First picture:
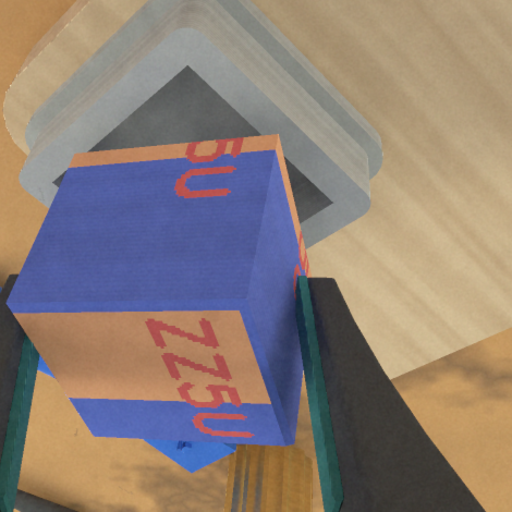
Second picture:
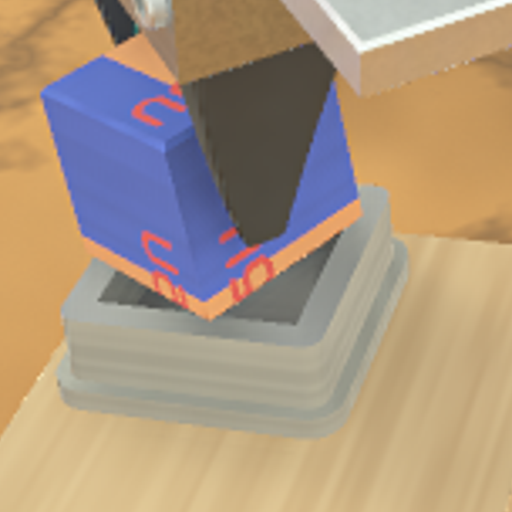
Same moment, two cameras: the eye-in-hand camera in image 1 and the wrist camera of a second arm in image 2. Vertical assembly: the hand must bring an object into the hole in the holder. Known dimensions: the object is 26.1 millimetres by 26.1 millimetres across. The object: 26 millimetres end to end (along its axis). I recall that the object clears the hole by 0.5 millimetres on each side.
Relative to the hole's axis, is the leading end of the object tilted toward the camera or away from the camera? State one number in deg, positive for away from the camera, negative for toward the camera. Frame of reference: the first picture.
-5

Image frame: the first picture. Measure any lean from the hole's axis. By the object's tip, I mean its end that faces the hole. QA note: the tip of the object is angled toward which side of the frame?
Right

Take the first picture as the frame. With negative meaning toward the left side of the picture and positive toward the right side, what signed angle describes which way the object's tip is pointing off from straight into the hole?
+3°

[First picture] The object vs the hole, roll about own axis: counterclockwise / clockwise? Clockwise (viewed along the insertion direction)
clockwise

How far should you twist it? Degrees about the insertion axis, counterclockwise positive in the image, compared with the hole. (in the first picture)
+31

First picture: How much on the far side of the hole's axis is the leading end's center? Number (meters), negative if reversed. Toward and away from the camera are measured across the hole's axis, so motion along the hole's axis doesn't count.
+0.0009

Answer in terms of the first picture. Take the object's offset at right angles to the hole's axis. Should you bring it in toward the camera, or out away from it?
In toward the camera

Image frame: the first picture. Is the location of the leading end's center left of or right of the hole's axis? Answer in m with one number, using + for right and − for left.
+0.0021

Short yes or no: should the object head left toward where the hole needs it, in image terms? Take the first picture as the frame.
Yes

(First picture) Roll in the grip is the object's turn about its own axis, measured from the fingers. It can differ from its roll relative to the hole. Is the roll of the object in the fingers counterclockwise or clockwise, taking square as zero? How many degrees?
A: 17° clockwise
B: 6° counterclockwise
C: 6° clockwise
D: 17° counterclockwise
D
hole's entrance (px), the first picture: (189, 192)
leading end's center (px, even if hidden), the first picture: (200, 217)
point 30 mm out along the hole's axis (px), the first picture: (152, 366)
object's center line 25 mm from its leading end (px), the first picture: (157, 374)
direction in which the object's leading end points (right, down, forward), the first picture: [0.22, -0.72, 0.66]
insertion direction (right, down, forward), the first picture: [0.15, -0.67, 0.72]
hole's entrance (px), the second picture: (230, 250)
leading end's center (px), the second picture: (225, 238)
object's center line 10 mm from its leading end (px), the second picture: (209, 174)
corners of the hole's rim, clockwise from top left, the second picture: (171, 183), (356, 201), (296, 325), (96, 301)
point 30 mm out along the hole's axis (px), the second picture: (205, 55)
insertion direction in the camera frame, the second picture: [0.05, 0.88, 0.48]
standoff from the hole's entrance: 0.0036 m
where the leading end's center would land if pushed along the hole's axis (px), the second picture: (228, 260)
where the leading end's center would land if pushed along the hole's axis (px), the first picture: (203, 200)

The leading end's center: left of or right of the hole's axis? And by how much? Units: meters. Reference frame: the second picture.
left, 0.0005 m

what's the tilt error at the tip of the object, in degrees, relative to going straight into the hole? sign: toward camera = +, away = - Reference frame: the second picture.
+2°

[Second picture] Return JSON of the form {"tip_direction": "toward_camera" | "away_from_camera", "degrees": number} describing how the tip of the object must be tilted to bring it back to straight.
{"tip_direction": "away_from_camera", "degrees": 2}
